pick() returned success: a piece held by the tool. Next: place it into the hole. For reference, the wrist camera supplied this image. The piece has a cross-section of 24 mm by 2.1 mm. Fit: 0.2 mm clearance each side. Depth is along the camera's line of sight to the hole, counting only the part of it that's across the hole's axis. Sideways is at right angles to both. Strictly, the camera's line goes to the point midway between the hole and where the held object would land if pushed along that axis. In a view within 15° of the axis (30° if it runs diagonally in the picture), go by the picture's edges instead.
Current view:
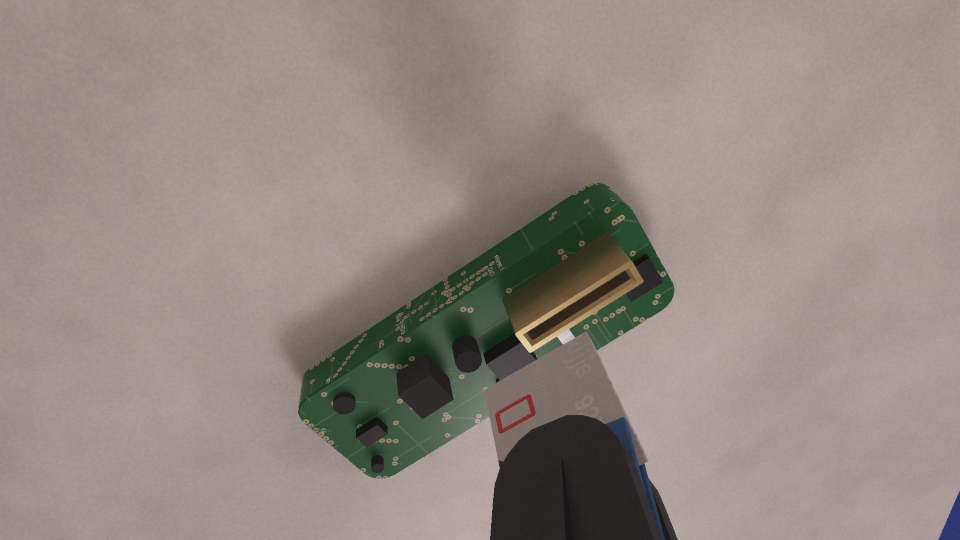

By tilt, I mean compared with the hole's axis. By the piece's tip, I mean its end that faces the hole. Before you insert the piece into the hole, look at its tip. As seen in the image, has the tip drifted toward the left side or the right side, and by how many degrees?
The right side, 3 degrees

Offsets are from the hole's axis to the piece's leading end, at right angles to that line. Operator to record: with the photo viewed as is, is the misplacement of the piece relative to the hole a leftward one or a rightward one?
Leftward

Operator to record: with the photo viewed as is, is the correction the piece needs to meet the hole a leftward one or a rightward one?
Rightward

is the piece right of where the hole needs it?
no

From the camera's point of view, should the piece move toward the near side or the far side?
Toward the near side.

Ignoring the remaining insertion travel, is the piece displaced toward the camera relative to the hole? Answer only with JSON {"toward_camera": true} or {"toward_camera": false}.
{"toward_camera": false}
